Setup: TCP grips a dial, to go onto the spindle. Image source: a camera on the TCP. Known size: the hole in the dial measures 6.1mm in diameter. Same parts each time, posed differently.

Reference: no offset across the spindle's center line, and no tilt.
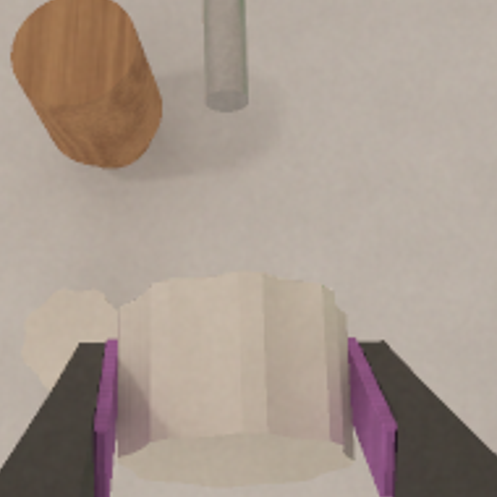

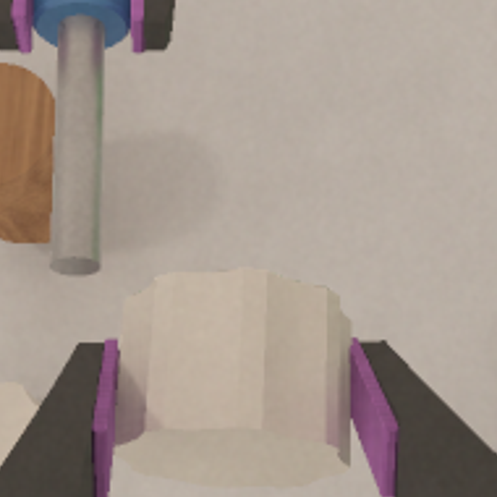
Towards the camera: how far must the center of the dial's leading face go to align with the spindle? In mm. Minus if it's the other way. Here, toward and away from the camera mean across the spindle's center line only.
12
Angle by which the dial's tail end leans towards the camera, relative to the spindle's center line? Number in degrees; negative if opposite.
1
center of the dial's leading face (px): (237, 312)

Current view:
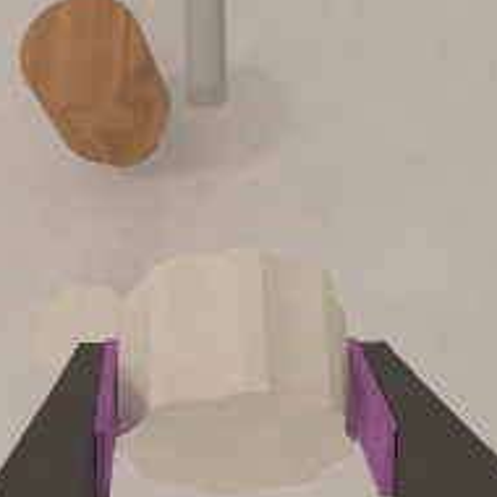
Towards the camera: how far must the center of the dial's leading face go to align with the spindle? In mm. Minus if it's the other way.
-3
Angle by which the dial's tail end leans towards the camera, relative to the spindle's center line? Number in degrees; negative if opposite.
11
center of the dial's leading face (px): (231, 308)

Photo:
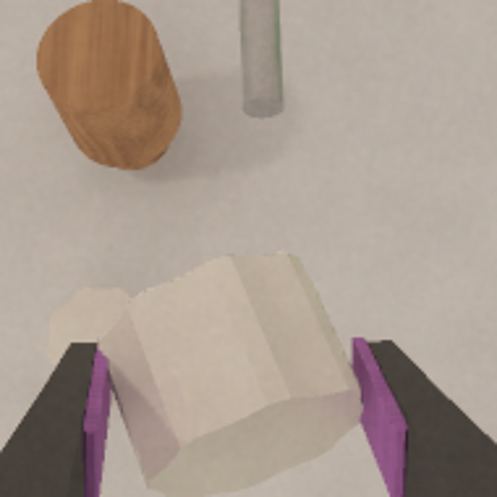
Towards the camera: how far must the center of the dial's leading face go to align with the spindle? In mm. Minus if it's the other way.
-8
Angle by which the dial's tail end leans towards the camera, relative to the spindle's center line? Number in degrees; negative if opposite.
5
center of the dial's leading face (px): (205, 312)

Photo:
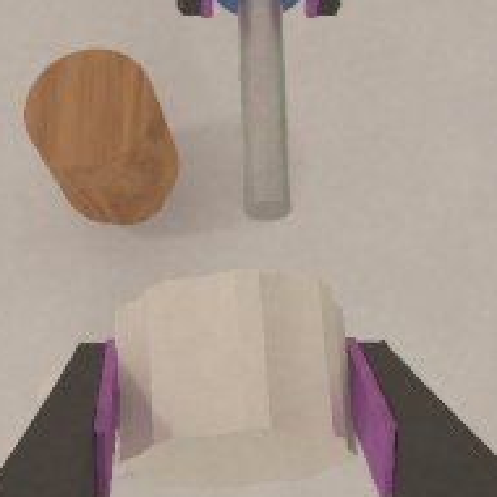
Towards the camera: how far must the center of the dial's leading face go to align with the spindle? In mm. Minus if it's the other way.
4
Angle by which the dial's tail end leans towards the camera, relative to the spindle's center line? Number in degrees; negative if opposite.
0
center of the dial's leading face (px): (228, 312)

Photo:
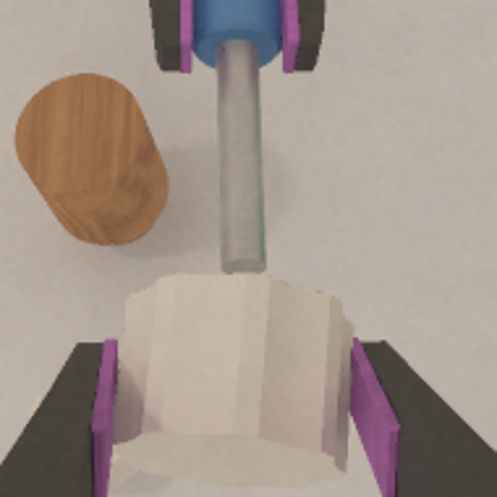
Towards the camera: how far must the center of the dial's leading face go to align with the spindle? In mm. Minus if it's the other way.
-2
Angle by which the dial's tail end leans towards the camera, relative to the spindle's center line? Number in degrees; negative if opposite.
0
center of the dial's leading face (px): (240, 312)

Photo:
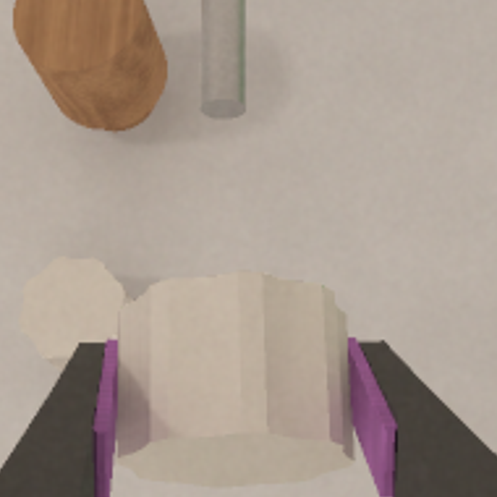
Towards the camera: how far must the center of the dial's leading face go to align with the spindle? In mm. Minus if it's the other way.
4
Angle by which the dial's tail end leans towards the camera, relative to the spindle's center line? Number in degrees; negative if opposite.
3
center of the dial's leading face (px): (232, 312)

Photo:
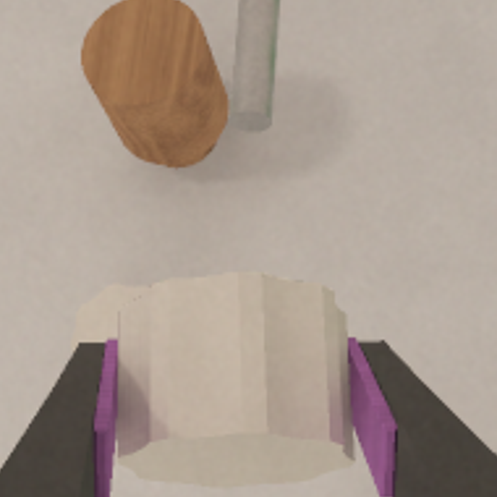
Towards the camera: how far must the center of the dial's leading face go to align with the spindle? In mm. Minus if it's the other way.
-4
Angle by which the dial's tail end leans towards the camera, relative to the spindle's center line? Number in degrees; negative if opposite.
1
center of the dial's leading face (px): (232, 312)
